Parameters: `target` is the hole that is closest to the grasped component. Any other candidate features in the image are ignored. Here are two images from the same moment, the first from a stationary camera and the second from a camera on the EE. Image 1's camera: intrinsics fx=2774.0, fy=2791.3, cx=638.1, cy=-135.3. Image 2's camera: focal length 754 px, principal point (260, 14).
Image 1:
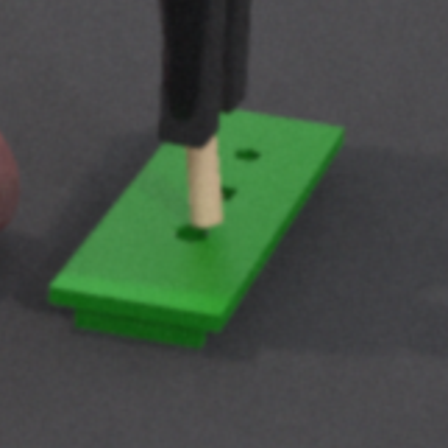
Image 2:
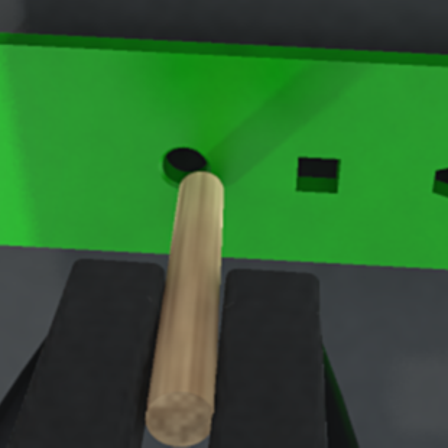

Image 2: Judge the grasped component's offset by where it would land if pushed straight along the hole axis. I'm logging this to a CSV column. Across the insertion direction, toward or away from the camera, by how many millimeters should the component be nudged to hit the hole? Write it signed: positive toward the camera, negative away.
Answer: 2
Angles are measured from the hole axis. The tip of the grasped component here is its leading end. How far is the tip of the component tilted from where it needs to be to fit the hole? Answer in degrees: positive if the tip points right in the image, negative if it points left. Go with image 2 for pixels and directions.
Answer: -2°
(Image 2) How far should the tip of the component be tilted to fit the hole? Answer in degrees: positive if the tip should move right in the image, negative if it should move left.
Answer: +2°
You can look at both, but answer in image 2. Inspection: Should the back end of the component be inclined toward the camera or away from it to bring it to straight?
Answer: The back end should be inclined 8° away from the camera.
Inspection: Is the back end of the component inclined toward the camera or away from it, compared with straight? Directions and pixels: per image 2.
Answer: The back end is inclined 8° toward the camera.
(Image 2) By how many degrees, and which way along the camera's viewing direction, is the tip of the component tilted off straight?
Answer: 8° away from the camera
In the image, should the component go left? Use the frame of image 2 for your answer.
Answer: Yes
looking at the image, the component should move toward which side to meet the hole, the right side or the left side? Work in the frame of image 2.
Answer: the left side
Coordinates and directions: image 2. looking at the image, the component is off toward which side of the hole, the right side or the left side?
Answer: the right side
